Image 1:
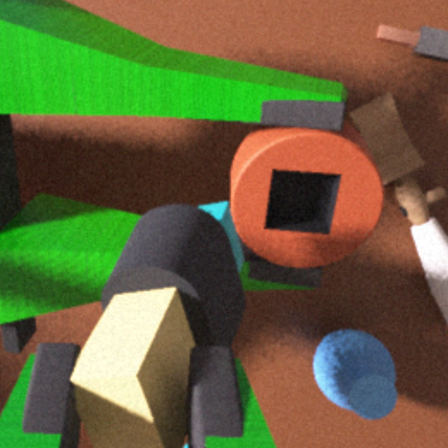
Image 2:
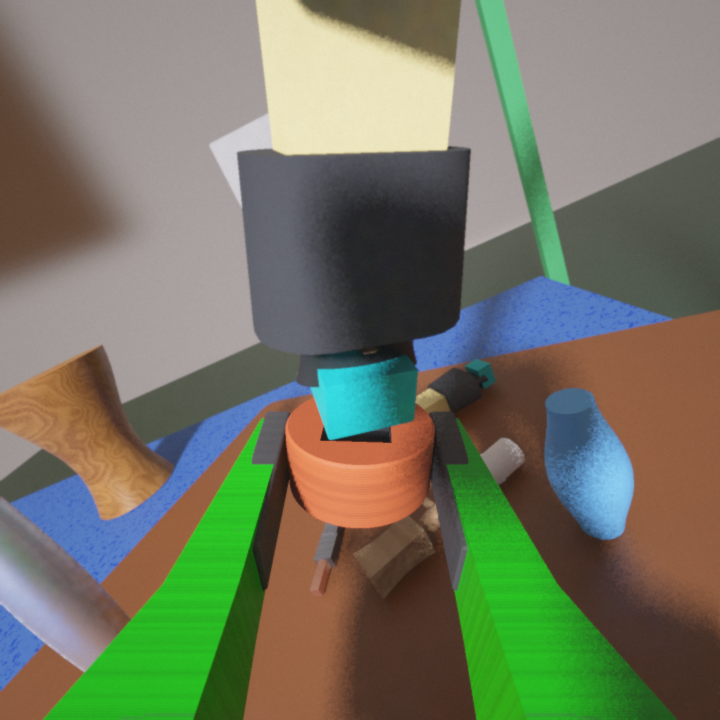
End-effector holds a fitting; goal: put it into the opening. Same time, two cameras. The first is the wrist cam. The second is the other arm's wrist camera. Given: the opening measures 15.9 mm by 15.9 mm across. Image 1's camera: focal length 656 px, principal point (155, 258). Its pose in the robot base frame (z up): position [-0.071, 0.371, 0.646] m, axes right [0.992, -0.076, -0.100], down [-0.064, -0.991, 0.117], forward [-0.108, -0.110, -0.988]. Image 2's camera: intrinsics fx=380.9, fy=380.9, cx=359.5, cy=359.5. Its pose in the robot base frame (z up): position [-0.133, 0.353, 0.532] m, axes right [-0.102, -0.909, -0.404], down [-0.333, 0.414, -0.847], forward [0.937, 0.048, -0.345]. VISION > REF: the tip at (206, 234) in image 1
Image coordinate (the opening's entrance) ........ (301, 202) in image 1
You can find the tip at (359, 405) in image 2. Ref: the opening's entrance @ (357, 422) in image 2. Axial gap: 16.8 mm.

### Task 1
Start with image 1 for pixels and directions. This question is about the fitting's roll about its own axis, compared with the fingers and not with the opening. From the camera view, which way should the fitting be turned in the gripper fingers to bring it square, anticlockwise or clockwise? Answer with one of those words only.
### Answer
clockwise
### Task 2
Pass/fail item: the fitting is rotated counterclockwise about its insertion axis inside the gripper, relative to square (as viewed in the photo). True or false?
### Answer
True
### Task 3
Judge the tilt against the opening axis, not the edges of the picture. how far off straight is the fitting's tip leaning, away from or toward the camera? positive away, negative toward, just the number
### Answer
+2°
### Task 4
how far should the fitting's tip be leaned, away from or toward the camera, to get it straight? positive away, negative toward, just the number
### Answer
-2°
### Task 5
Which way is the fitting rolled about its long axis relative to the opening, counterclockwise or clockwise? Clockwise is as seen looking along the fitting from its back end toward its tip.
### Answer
counterclockwise
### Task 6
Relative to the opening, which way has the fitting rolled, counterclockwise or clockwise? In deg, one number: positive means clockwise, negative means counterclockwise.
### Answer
-20
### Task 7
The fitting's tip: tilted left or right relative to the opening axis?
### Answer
right
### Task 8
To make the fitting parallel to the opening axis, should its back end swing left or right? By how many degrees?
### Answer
right, 9 deg
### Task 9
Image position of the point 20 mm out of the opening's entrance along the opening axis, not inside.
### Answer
(310, 244)
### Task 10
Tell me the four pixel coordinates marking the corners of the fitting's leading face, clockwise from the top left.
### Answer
(169, 211), (227, 201), (242, 256), (186, 264)
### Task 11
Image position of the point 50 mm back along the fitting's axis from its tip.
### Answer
(141, 380)
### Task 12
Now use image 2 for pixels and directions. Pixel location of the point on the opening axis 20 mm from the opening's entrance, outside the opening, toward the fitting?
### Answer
(357, 344)
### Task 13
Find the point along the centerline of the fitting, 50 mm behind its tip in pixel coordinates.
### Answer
(353, 16)
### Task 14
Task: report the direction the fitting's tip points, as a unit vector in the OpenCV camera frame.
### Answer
[0.01, 0.85, 0.52]
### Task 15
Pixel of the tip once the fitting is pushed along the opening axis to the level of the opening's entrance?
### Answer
(358, 484)
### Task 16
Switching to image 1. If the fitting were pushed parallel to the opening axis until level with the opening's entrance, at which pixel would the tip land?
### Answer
(208, 200)
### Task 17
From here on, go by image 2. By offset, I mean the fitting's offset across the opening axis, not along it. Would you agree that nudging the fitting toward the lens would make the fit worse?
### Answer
Yes
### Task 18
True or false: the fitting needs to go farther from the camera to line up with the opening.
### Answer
True
